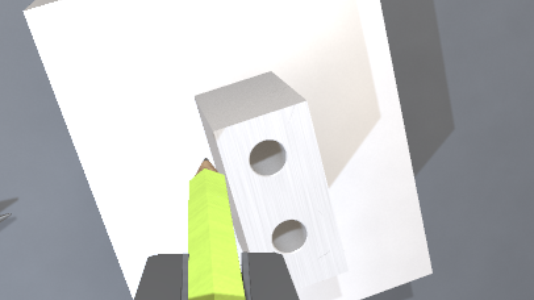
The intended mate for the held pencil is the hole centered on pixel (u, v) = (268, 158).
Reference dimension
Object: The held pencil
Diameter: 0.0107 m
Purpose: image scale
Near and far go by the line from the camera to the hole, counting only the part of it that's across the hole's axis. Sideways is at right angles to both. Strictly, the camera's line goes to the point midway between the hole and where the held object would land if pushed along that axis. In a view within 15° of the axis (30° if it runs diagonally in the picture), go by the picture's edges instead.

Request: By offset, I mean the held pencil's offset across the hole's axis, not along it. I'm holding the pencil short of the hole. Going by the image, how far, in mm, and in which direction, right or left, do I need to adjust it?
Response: 16.2 mm, right
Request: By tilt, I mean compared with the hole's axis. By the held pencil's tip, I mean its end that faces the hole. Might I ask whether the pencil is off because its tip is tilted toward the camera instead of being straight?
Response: No
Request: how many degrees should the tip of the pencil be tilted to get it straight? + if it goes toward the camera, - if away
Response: +6°
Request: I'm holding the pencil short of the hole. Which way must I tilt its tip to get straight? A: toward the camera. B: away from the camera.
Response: A
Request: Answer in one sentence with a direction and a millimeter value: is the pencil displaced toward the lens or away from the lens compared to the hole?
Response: It is displaced 11.1 mm toward the lens.
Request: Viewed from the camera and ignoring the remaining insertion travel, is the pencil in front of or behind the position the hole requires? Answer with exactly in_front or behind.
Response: in_front
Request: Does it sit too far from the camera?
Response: No.
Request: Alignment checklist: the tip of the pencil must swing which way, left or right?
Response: left
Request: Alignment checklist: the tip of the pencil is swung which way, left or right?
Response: right
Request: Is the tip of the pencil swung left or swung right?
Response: It's swung right.
